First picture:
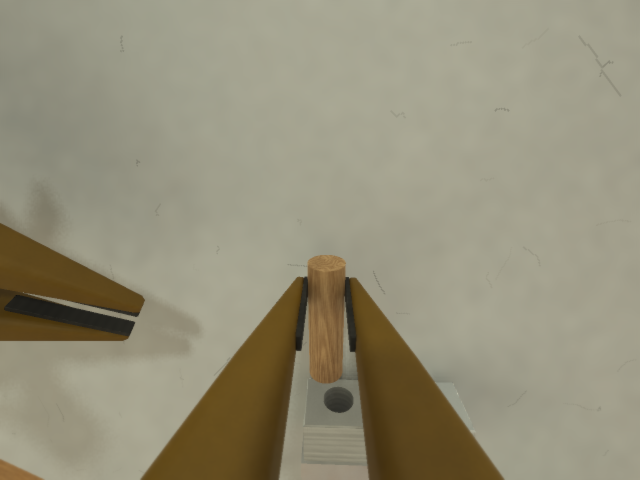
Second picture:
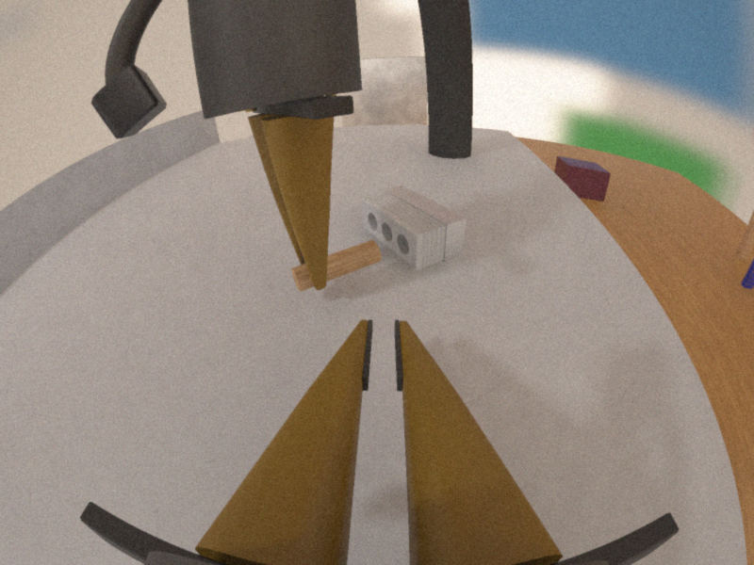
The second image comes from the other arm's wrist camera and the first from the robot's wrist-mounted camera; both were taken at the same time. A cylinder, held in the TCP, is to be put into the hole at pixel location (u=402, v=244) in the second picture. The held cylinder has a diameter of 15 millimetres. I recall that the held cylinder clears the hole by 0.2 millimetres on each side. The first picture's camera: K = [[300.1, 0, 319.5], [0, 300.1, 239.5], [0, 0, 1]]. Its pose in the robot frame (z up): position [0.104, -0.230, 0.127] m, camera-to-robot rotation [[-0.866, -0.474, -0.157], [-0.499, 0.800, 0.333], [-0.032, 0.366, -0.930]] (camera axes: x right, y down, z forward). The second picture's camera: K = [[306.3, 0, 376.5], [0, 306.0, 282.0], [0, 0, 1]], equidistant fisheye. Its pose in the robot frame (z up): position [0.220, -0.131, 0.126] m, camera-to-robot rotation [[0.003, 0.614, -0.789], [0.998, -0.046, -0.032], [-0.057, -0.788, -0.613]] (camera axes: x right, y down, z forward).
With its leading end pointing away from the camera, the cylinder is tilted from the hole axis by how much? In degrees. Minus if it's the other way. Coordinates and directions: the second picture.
0

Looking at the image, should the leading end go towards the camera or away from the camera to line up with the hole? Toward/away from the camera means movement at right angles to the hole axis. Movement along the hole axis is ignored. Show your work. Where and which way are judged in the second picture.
The second picture: leading end at [375, 250], hole at [402, 244]
The first picture: leading end at [325, 370], hole at [338, 399]
Let g be the gap along the axis, d the offset away from the second picture's camera, and s the offset downward in the second picture
s ≈ -2.0 mm
In the second picture it looks 18.2 mm out along the axis: 0.88 g + 0.47 d = 18.2
In the first picture it looks -6.2 mm across the axis (right is positive): 0.78 d - 0.62 s = -6.2
Solving: g = 25.8 mm, d = -9.5 mm
So: Away

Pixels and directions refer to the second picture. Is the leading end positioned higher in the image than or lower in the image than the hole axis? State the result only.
Higher
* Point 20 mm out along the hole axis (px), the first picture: [339, 368]
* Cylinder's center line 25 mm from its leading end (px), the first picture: [326, 324]
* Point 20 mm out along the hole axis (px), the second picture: [378, 252]
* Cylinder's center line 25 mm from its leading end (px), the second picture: [340, 263]
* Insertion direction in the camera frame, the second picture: [0.87, -0.34, 0.36]
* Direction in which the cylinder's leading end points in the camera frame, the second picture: [0.86, -0.35, 0.37]
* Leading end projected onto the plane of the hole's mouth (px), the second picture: [408, 239]
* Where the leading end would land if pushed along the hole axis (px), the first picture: [325, 411]
